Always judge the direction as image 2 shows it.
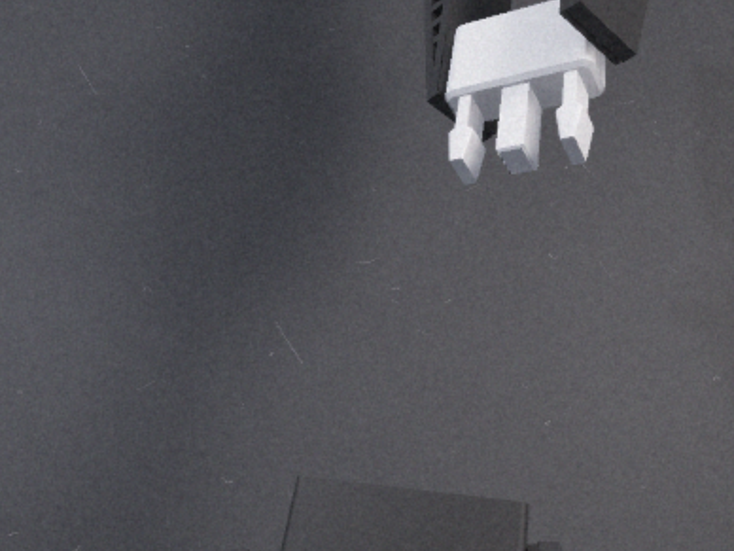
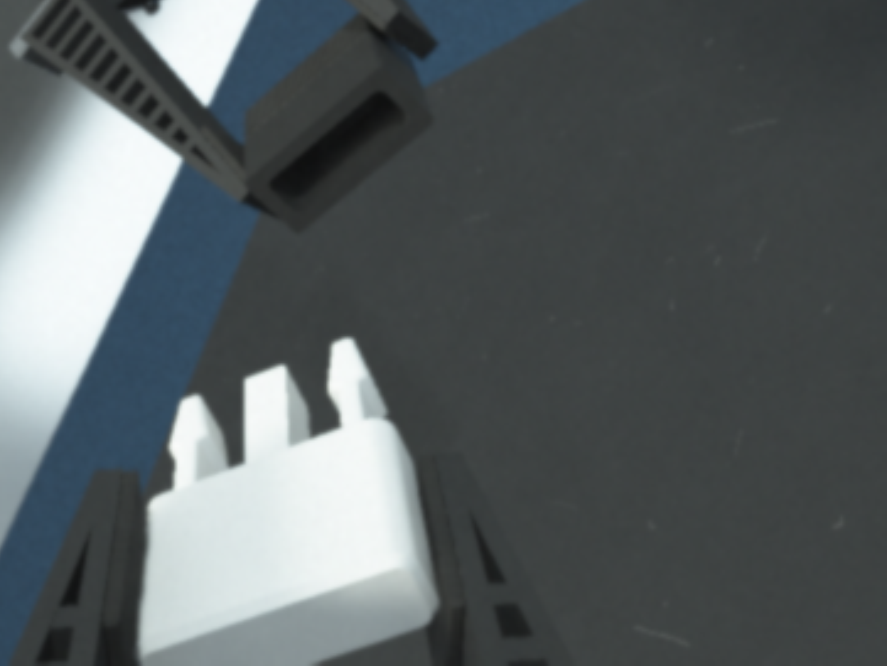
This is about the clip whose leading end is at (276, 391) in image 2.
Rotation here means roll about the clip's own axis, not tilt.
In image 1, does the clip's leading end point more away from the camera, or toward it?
Toward

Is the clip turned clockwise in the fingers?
No

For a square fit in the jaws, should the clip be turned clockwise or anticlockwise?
Clockwise
